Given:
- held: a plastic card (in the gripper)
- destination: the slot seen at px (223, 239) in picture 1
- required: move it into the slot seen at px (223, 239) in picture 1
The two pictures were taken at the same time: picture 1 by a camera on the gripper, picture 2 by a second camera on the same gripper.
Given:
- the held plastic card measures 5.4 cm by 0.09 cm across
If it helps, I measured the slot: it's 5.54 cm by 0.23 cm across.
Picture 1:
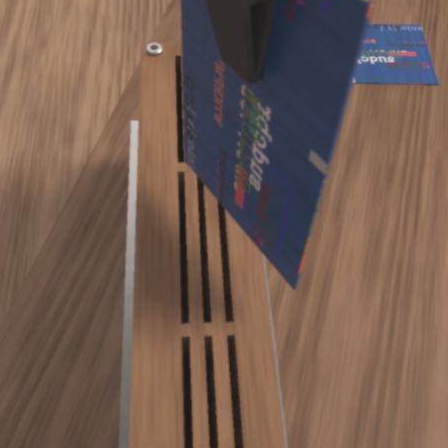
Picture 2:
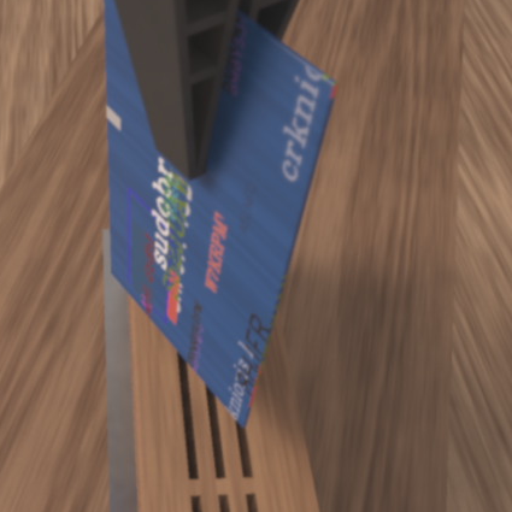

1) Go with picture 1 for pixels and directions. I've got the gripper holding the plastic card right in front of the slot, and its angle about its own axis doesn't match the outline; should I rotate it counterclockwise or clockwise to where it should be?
Rotate it 31° clockwise.
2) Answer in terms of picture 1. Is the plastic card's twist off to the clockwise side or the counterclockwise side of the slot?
counterclockwise
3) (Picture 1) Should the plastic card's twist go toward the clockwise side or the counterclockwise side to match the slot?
clockwise
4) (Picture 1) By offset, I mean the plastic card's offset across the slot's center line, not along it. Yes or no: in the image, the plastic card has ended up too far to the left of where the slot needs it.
No
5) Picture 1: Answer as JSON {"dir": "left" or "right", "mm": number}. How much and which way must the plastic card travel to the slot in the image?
{"dir": "left", "mm": 3.3}
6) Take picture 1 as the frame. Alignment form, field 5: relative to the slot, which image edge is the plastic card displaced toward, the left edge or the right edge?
Right edge
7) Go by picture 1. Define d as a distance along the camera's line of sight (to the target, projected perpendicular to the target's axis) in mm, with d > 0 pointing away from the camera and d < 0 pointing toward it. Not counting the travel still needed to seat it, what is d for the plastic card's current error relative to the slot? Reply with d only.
-1.4
